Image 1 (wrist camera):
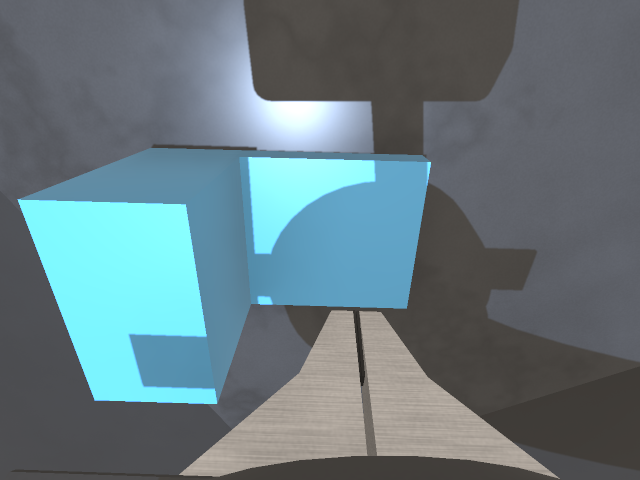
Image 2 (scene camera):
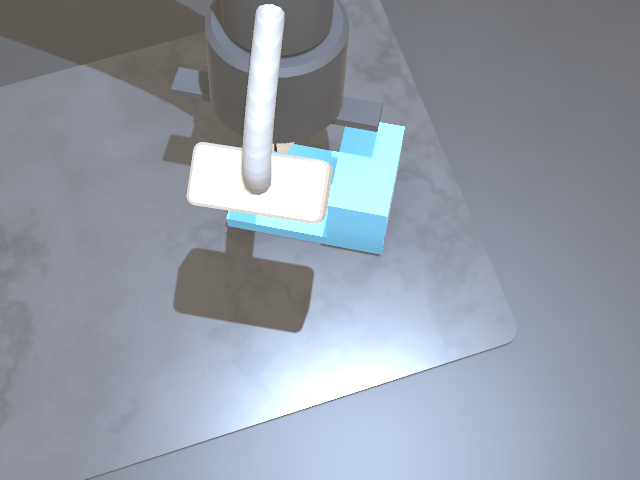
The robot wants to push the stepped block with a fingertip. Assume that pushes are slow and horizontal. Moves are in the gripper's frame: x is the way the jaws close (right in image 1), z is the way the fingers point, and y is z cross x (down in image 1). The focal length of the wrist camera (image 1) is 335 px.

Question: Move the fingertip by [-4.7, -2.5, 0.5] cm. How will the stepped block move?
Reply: It slides, and turns counterclockwise by about 15° (seen from above).

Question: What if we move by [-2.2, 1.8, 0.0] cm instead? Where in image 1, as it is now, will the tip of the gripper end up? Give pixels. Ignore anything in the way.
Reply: [279, 351]

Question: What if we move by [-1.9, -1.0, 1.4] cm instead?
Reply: [291, 255]

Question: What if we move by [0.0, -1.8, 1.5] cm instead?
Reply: [357, 231]

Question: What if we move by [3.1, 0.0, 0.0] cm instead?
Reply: [468, 318]
